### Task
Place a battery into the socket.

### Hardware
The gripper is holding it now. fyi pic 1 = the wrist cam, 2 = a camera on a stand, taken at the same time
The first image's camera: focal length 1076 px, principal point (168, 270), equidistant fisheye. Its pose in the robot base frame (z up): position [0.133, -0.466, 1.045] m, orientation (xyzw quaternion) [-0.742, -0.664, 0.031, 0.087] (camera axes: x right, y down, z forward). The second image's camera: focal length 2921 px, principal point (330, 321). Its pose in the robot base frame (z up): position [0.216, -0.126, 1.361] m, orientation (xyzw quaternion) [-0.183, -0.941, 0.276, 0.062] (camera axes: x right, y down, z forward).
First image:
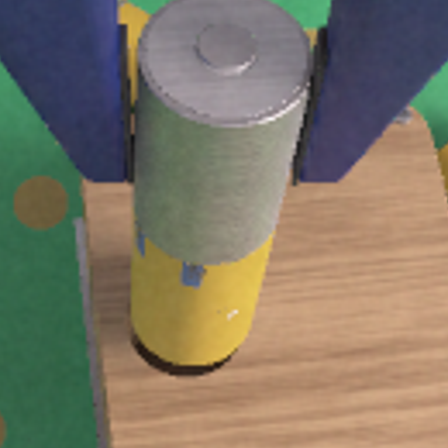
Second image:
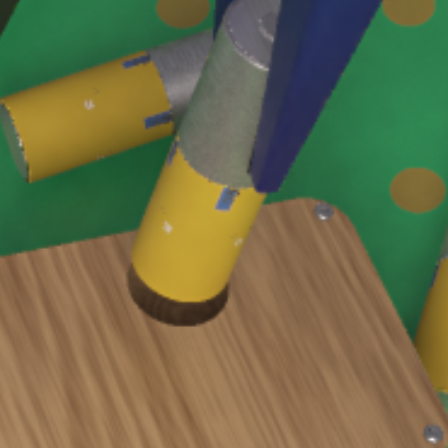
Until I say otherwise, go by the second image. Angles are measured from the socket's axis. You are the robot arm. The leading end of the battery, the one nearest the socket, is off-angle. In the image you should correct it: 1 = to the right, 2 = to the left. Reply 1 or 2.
1
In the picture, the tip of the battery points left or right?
left
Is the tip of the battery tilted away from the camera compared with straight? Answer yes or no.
no
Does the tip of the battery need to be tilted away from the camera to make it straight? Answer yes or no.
yes
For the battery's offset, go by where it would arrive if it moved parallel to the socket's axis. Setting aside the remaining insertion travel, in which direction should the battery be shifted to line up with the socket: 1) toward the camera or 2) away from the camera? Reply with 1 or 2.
2
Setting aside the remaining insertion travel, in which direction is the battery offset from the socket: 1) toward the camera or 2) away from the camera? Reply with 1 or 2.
1
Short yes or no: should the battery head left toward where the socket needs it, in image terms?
No
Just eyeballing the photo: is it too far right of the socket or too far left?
It's too far left.
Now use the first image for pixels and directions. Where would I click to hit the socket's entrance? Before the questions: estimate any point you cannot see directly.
(185, 319)
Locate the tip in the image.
(191, 310)
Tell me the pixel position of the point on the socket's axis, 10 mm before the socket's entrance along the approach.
(189, 301)
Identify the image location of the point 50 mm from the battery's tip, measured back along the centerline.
(213, 147)
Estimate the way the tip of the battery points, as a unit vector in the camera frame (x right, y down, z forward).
[-0.04, 0.46, 0.89]
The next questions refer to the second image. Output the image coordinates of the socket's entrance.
(178, 284)
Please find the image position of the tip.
(180, 262)
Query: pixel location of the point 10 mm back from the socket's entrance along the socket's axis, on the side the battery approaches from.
(186, 255)
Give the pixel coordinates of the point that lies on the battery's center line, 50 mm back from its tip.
(247, 101)
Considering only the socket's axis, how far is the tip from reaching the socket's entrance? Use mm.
8 mm
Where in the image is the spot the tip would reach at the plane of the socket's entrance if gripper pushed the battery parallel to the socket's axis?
(173, 287)
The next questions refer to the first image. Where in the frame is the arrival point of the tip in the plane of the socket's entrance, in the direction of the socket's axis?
(188, 326)
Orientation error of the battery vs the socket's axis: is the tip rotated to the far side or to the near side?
near side
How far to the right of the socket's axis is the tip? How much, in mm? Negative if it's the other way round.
1
